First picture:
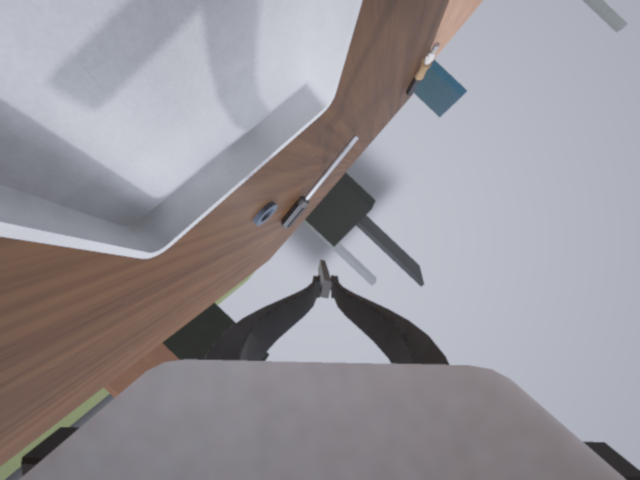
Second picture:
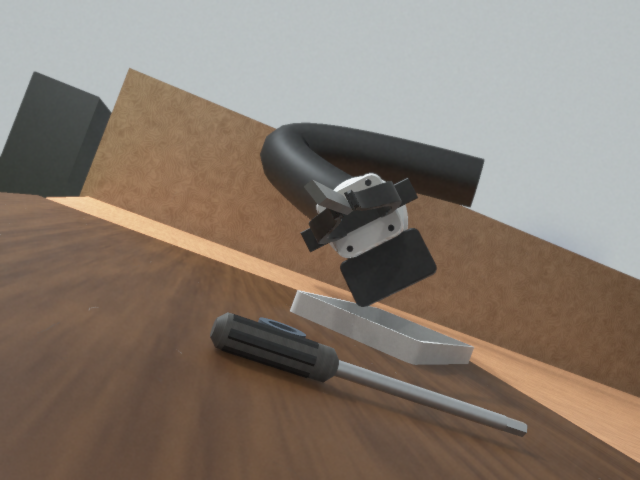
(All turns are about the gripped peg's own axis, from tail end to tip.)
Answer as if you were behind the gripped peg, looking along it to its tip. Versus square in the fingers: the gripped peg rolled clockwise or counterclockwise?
clockwise
